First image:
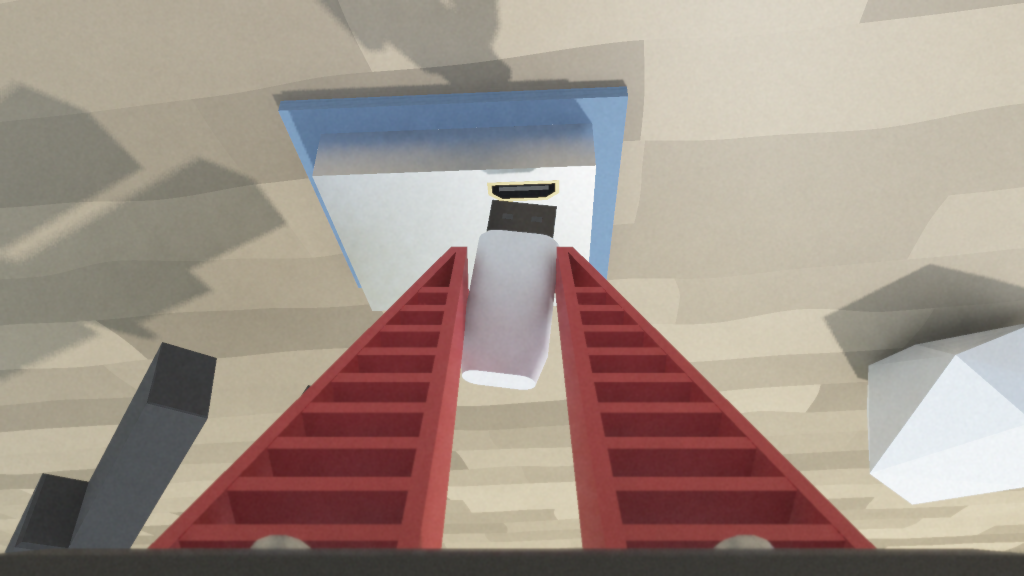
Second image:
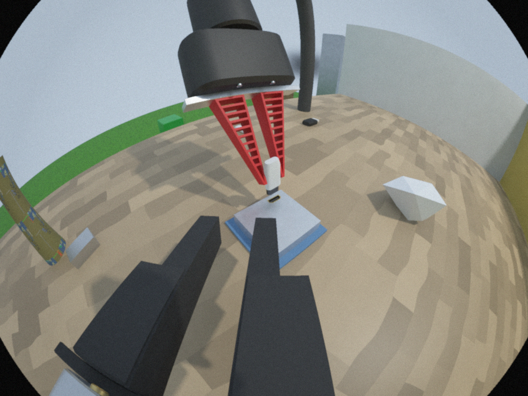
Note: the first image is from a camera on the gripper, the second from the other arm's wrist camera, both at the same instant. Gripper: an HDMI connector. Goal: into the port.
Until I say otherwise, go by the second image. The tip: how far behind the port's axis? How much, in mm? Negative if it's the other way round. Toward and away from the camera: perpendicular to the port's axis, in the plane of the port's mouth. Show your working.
The second image: tip at (273, 191), port at (274, 199)
The first image: tip at (524, 208), port at (523, 191)
Let g be the gap along the axis, d the offset away from the second image's camera, and s the offset to the right in the second image
s ≈ -2.1 mm
In the second image it looks 7.3 mm out along the axis: 0.73 g + 0.68 d + 0.01 s = 7.3
In the first image it looks 3.8 mm out along the axis: 0.76 g - 0.48 d + 0.44 s = 3.8
Solving: g = 7.8 mm, d = 2.4 mm
Final answer: 2.4
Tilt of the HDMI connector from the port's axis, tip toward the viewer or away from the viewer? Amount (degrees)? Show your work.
If it were straight, the HDMI connector would be seen about 49° from end-on
It's seen about 44° from end-on
Its back end leans 49 - 44 = 5° toward the viewer, so its tip points away from the viewer
Final answer: 5 degrees away
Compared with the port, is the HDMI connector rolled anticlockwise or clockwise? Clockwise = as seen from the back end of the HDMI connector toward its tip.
Clockwise
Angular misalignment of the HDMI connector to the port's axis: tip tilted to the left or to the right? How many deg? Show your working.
Tip at (273, 191)
30 mm back along its center line: (272, 169)
If it were straight, that would be at (275, 167)
The difference has a component of 2.8 px to the left
At about 1.07 px/mm, that's 2.8 / 1.07 = 2.6 mm
Its back end leans asin(2.6 / 30) = 5° that way, so its tip points to the right
Final answer: 5 degrees right
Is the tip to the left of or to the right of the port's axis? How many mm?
2.1 mm left
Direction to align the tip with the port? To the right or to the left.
Right
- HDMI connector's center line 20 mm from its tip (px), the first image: (512, 286)
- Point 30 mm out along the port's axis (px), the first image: (525, 304)
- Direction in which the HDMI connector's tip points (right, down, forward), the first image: [0.13, -0.84, 0.52]
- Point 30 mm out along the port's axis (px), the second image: (276, 176)
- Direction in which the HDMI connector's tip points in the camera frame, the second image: [0.07, 0.67, 0.74]
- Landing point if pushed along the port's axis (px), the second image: (272, 197)
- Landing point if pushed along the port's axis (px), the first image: (524, 181)
